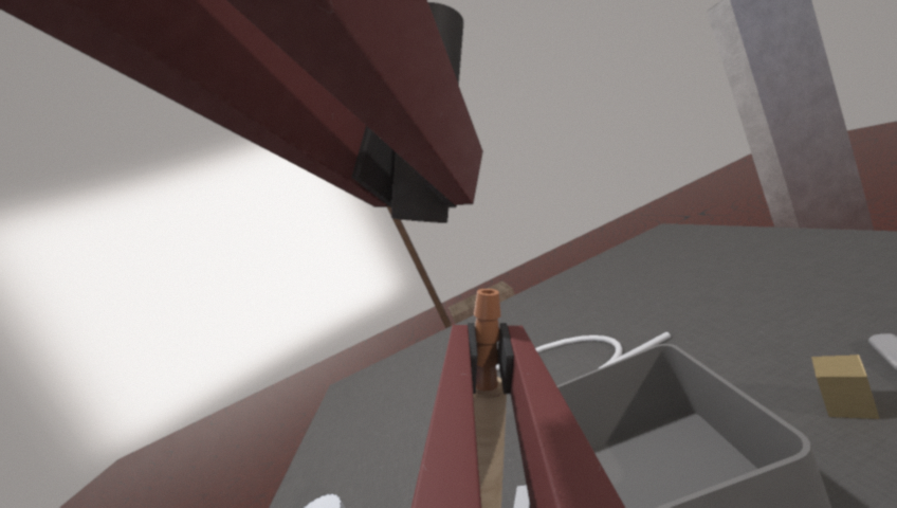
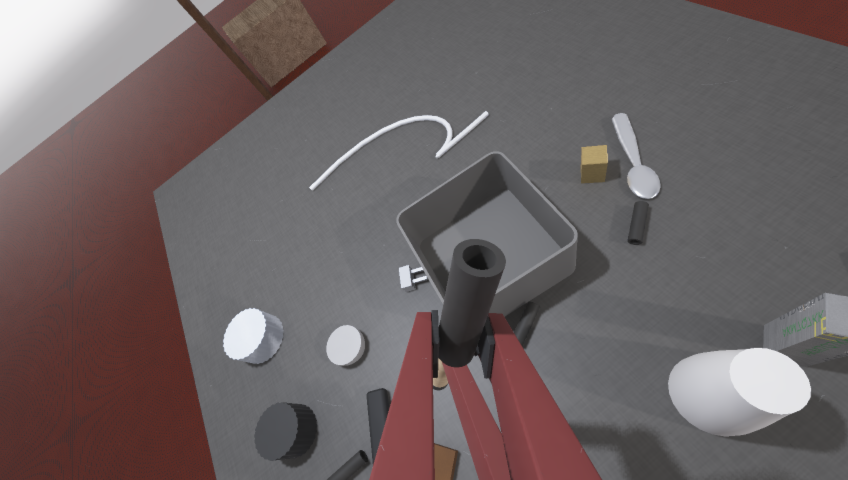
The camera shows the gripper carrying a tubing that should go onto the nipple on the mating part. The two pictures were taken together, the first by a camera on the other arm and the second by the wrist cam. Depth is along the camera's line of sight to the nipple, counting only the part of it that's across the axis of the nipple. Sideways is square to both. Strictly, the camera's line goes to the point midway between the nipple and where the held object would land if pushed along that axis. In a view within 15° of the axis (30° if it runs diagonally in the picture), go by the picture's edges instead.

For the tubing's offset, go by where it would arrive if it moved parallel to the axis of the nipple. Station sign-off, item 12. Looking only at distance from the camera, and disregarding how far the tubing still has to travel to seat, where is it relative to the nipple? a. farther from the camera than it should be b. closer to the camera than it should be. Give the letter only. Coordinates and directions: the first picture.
b
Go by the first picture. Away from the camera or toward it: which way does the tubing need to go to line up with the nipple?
away
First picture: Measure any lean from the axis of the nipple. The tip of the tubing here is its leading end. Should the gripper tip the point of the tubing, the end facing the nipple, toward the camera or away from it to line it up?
Away from it
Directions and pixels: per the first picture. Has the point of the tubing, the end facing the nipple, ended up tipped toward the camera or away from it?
Toward the camera
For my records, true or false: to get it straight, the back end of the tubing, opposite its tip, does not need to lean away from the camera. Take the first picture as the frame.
True
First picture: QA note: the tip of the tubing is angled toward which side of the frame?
Left
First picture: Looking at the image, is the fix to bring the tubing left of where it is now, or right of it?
The fix is to bring it right.
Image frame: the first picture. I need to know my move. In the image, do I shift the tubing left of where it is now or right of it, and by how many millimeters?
Right of it, 16.9 mm
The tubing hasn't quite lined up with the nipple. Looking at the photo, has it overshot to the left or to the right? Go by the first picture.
It has overshot to the left.
